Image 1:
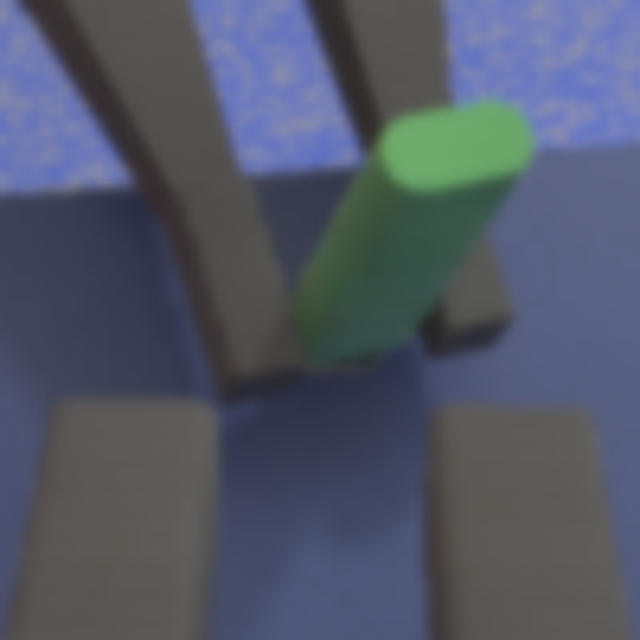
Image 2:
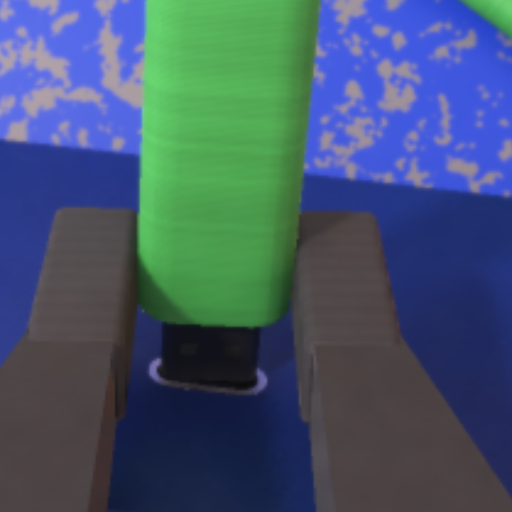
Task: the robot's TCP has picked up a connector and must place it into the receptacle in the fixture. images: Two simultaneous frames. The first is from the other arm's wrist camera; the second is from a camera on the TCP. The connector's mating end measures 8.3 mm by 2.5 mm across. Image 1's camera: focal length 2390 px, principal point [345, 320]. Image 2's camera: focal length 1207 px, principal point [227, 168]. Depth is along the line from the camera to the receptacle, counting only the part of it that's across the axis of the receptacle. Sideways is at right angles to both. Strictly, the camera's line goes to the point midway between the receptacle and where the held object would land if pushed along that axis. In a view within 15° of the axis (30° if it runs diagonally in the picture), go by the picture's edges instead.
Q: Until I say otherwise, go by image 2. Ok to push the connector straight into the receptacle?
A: No. Roll the connector 7.6° clockwise, as seen from its back end. Then slide it straight in.

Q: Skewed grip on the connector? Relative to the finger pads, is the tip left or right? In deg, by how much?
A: 2.6° left

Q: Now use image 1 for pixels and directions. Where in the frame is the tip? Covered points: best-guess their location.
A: [332, 349]

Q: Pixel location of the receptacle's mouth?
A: [332, 349]

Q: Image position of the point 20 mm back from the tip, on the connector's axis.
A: [378, 275]

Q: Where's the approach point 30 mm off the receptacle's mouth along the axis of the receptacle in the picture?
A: [404, 233]

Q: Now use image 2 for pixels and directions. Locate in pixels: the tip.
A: [208, 373]

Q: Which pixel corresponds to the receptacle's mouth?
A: [207, 375]

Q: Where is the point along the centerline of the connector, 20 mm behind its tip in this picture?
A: [222, 166]

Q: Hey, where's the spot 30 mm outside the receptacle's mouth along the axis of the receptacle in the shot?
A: [229, 50]

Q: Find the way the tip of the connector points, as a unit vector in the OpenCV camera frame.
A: [-0.06, 0.89, 0.44]

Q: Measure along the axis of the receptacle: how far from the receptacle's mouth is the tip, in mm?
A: 0 mm

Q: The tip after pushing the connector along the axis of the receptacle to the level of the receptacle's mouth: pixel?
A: [208, 374]

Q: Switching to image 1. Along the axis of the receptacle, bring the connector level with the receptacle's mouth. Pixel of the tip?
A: [332, 350]
